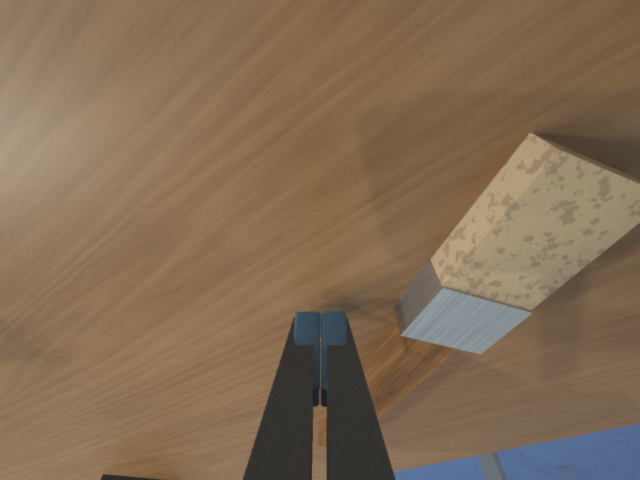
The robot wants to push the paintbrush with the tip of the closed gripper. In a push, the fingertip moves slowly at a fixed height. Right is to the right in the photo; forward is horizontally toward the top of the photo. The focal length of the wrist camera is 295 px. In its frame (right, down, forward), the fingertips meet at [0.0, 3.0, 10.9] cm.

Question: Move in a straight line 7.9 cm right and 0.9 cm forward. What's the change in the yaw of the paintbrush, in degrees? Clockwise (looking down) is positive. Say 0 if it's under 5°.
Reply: 28

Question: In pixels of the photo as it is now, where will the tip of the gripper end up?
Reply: [549, 307]

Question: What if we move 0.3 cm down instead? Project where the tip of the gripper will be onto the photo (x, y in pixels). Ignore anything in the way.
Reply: [320, 313]
